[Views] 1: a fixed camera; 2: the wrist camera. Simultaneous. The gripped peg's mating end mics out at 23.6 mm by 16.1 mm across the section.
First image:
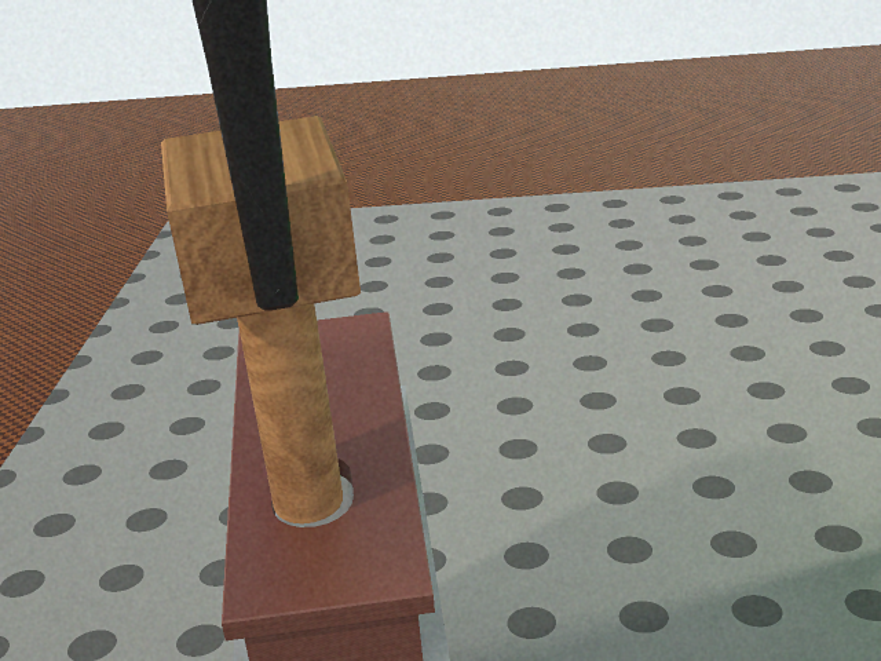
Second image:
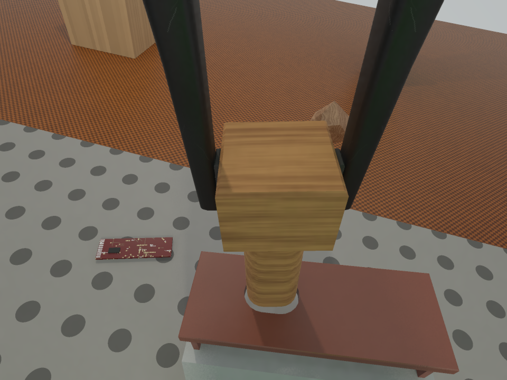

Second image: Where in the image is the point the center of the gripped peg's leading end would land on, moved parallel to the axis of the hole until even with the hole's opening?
(271, 290)

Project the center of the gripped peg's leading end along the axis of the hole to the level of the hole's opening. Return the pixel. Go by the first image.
(306, 490)

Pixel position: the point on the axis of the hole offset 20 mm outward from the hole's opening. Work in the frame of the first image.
(301, 420)

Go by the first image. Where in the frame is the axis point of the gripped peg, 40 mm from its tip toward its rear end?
(281, 346)

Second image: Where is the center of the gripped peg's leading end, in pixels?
(271, 290)

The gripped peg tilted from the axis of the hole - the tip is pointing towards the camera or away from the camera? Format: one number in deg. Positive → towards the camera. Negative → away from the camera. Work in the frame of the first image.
-1

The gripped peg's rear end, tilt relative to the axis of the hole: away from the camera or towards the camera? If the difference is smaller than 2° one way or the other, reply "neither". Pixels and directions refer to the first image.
neither

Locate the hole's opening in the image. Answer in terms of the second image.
(271, 293)

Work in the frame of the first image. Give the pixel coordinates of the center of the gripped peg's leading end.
(306, 489)

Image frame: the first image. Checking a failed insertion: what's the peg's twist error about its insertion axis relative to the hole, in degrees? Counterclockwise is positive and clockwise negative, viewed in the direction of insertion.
7°

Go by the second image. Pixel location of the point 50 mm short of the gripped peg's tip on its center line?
(274, 226)

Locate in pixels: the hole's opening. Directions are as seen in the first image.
(312, 489)

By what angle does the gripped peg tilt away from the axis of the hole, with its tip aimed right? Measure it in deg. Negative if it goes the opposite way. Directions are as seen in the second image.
+1

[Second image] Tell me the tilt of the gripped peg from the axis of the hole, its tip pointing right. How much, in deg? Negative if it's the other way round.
+1
